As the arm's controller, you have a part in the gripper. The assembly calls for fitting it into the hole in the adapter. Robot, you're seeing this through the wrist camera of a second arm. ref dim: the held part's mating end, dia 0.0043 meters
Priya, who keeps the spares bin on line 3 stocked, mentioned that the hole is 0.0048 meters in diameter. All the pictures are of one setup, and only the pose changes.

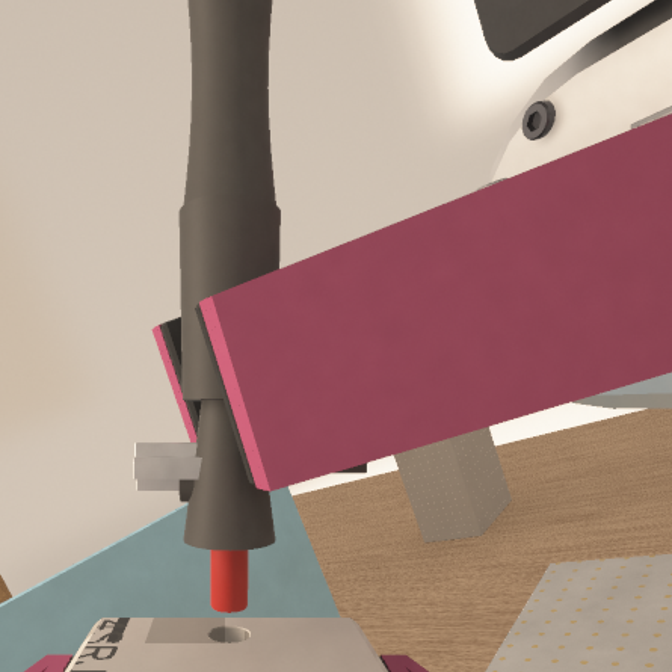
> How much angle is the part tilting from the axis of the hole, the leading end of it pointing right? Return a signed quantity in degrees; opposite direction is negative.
0
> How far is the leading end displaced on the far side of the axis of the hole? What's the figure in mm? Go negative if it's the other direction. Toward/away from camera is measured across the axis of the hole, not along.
0.0
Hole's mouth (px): (229, 633)
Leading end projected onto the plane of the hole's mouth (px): (229, 633)
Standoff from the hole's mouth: 3.5 mm

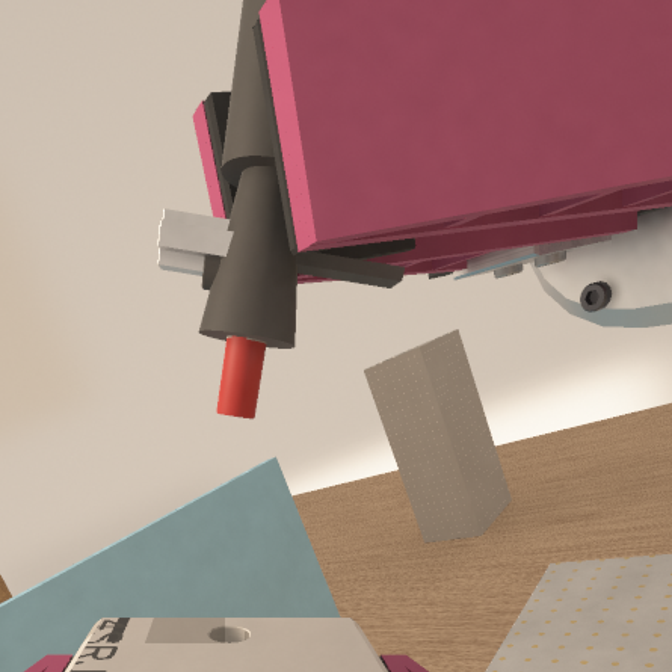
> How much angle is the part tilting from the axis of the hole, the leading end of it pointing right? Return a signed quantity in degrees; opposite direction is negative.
-9
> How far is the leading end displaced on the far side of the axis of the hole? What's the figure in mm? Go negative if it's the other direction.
1.9
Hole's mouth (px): (229, 633)
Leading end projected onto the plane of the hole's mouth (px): (234, 627)
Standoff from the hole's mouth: 25.1 mm

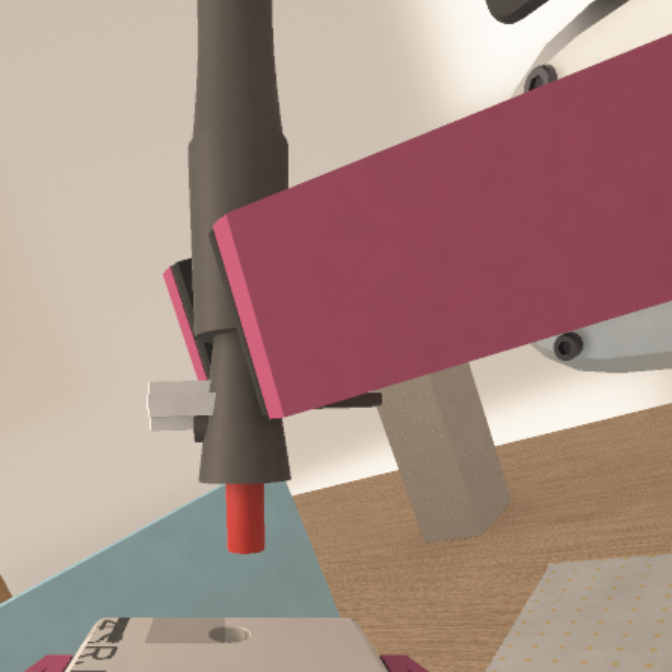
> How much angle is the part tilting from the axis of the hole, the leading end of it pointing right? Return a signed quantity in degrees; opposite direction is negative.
2
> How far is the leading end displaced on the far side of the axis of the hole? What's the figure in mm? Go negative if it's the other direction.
0.7
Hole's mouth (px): (229, 633)
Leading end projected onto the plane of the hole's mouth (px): (245, 631)
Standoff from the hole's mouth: 10.1 mm

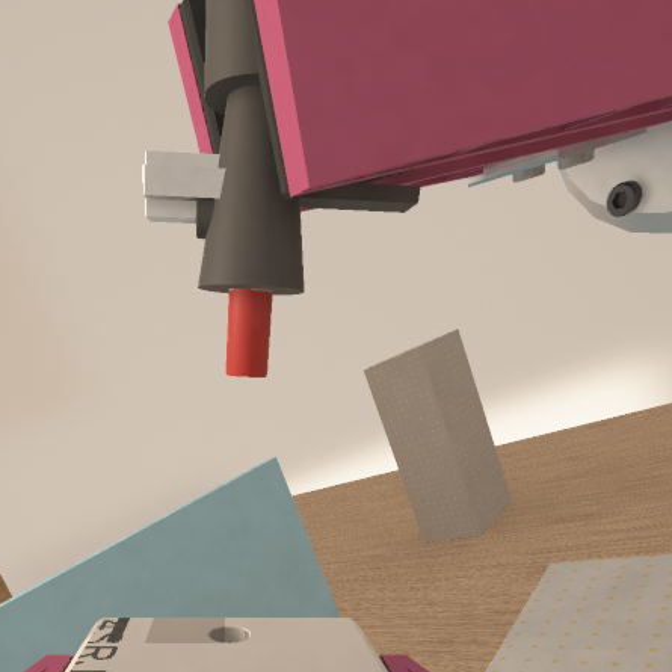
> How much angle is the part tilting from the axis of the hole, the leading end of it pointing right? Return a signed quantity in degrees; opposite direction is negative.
-3
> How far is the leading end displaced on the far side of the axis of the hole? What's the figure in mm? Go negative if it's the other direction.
-1.3
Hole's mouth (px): (229, 633)
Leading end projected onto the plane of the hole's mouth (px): (244, 638)
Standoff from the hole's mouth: 29.2 mm

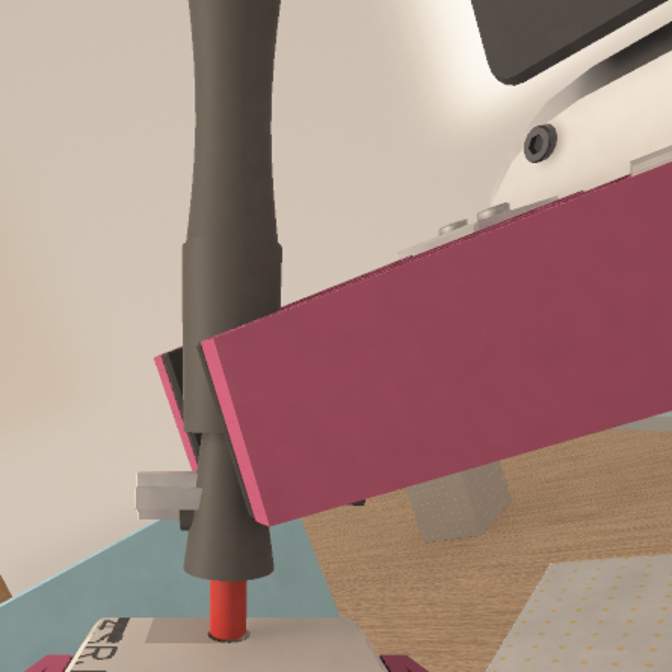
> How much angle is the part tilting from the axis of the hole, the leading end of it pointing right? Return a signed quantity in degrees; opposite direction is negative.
-1
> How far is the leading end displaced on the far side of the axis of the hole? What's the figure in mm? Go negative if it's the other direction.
0.0
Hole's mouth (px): (229, 633)
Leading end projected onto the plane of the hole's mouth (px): (227, 633)
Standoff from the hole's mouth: 0.2 mm

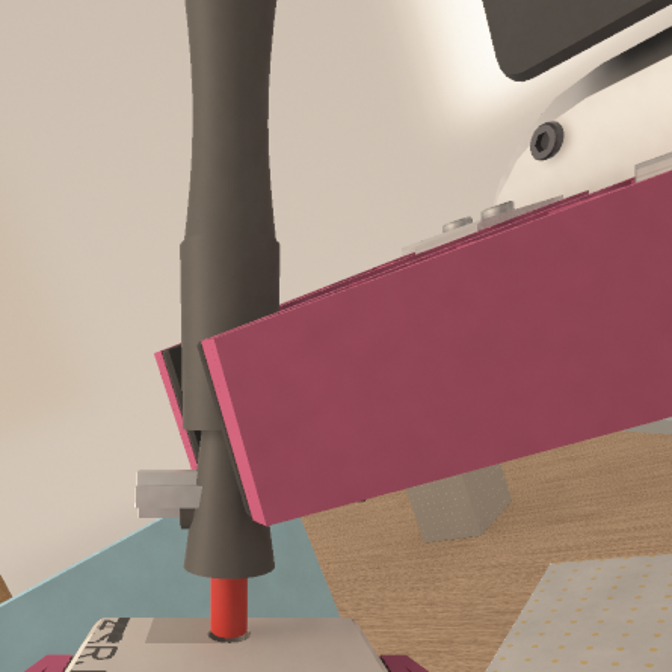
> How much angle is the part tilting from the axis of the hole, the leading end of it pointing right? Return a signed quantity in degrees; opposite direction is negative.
0
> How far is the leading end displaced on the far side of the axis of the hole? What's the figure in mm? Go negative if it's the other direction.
0.0
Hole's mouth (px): (229, 633)
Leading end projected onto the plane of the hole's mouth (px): (229, 634)
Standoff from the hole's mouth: 0.4 mm

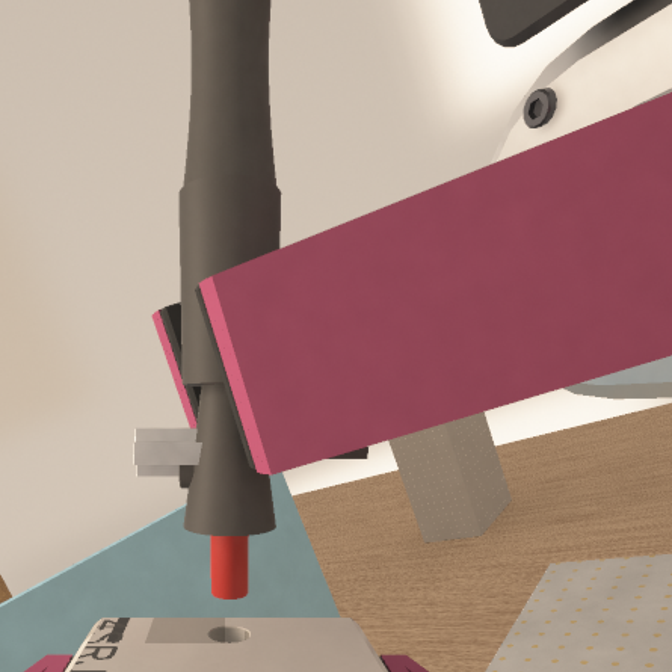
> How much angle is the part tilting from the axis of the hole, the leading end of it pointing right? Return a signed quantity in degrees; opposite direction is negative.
0
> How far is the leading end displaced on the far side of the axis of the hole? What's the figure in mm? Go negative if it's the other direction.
0.1
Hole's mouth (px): (229, 633)
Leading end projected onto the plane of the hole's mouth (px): (229, 633)
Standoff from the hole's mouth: 5.0 mm

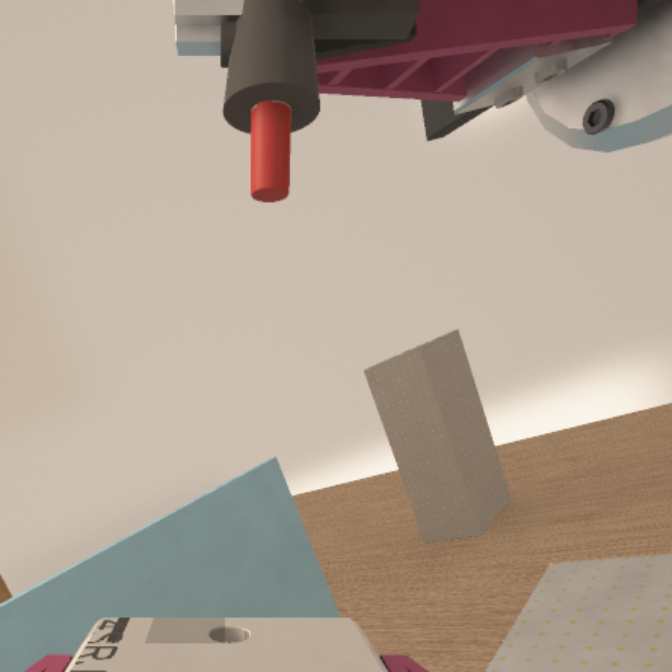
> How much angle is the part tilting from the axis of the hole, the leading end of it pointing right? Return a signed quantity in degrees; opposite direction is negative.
0
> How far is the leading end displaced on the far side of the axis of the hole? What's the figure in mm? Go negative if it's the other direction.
7.9
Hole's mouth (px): (229, 633)
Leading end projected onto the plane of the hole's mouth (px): (262, 610)
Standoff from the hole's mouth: 49.1 mm
